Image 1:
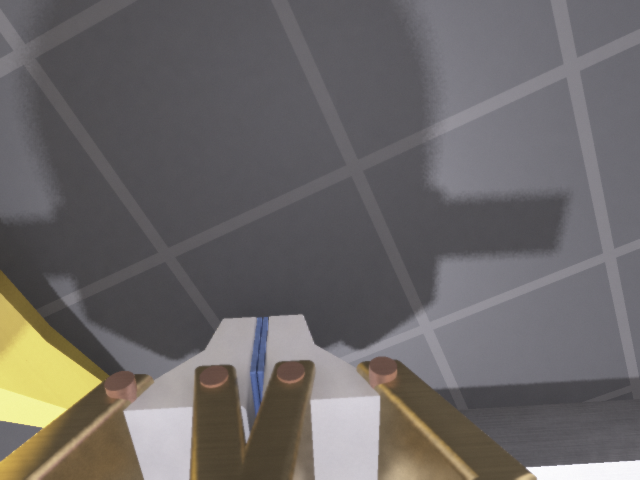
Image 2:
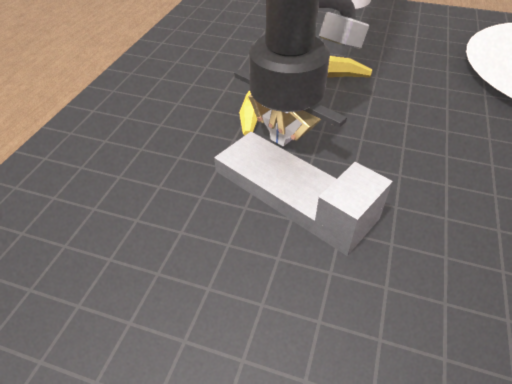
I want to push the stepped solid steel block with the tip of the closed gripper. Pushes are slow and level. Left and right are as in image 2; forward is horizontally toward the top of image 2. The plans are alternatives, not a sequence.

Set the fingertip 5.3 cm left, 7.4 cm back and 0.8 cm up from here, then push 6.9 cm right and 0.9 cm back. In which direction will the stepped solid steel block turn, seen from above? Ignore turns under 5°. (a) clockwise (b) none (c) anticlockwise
a

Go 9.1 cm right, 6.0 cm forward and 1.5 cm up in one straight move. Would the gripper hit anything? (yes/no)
no

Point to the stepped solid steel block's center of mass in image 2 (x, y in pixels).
(308, 190)
